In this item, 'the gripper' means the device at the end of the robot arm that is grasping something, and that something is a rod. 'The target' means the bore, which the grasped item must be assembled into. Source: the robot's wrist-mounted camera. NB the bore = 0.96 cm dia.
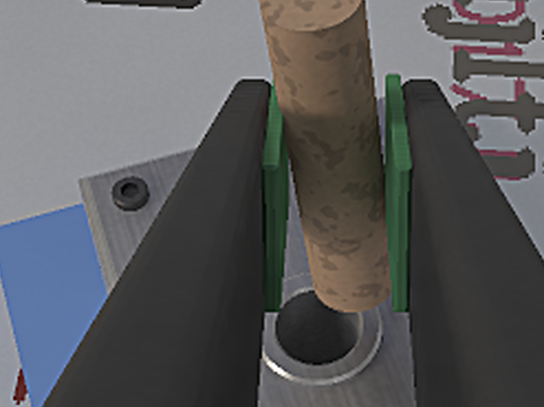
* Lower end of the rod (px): (354, 277)
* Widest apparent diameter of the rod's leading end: 84 px
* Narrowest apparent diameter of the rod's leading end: 68 px
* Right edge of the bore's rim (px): (360, 325)
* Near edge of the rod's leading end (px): (354, 312)
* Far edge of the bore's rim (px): (318, 288)
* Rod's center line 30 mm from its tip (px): (325, 85)
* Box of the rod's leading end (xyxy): [312, 244, 396, 312]
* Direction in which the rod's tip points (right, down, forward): [0.10, 0.65, 0.75]
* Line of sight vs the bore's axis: 29°
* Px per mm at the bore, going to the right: 8.9
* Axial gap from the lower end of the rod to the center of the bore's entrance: 9.6 mm
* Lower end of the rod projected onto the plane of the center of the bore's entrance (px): (353, 322)

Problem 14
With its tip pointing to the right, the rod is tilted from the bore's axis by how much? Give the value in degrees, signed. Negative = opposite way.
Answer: 6

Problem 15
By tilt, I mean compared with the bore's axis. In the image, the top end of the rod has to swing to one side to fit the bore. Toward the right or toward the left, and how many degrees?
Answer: Toward the right, 6°

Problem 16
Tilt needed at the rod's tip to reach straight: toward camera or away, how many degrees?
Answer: Away, 4°

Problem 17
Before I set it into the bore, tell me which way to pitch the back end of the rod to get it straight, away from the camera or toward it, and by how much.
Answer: Toward the camera by 4°

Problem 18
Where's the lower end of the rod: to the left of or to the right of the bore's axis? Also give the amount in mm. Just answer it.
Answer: Right, 4.0 mm

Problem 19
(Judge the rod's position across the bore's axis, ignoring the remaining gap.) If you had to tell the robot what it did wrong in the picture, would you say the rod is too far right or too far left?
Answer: I'd say it's too far right.
